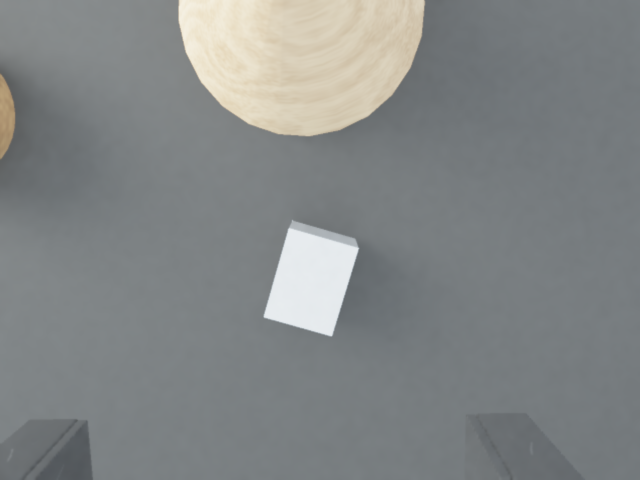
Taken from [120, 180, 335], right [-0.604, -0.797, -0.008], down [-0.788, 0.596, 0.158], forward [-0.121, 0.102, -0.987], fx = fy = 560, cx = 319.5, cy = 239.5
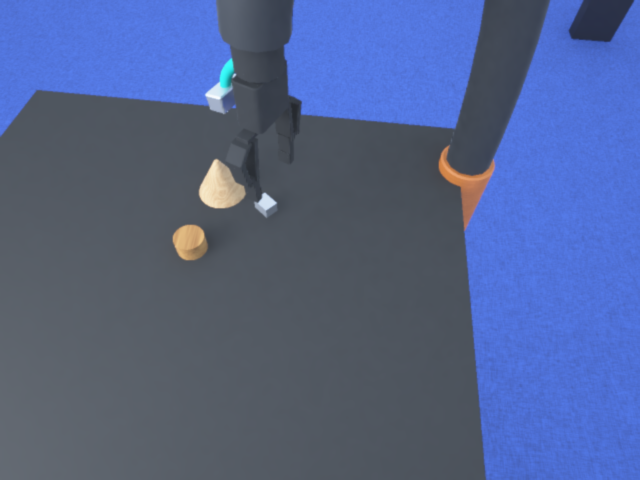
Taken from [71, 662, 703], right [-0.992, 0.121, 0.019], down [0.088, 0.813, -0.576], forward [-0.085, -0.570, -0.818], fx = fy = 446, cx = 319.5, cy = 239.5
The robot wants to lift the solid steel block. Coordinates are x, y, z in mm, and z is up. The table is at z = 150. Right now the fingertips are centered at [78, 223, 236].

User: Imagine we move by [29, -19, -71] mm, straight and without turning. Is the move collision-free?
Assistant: Yes.

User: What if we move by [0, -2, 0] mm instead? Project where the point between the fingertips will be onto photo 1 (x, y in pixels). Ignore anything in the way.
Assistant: [285, 458]

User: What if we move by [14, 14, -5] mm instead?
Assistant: [179, 437]

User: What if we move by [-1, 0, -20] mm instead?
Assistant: [289, 418]

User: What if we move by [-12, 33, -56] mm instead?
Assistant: [229, 450]
